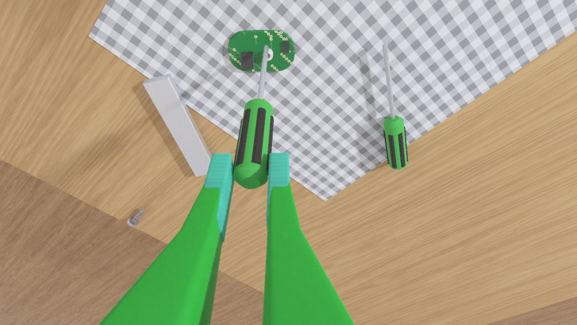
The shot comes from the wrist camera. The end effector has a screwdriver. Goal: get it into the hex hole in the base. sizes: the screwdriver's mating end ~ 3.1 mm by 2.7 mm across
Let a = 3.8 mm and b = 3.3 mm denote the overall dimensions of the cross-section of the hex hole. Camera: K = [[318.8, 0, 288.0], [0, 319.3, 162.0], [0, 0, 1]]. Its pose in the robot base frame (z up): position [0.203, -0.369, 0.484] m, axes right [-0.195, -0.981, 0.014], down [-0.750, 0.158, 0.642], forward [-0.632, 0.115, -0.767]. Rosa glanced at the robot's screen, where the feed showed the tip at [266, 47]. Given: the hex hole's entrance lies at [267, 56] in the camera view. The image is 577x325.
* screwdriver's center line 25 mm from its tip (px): [263, 70]
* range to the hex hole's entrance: 21.3 cm
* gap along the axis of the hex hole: 2 mm
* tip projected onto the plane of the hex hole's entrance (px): [266, 46]
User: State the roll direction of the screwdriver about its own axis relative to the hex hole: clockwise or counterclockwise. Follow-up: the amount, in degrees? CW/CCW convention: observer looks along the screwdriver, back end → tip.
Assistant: Hard to tell from this view: probably between 30 degrees clockwise and 19 degrees counterclockwise. I'd look again from closer, or from another side.
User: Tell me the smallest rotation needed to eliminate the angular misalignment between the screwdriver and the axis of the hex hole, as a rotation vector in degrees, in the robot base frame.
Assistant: [4, 9, 0]
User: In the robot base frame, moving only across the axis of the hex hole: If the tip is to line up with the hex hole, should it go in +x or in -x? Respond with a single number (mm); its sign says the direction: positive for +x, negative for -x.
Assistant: -6
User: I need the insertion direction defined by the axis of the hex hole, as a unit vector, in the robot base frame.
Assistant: [0.00, 0.00, -1.00]
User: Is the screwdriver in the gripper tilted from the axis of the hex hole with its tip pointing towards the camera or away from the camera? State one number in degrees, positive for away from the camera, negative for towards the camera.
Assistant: -10
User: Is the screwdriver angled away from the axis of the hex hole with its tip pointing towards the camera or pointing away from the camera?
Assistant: towards
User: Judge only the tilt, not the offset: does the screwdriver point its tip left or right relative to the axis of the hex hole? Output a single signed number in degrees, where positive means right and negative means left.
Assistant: +1
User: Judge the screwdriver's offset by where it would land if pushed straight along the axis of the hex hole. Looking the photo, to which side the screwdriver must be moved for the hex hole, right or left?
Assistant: Right
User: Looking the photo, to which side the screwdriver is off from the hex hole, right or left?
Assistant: Left
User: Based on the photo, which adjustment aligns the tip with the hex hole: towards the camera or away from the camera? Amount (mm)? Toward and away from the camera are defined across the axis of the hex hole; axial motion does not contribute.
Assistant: 6 mm away
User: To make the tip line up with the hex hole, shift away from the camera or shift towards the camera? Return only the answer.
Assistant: away
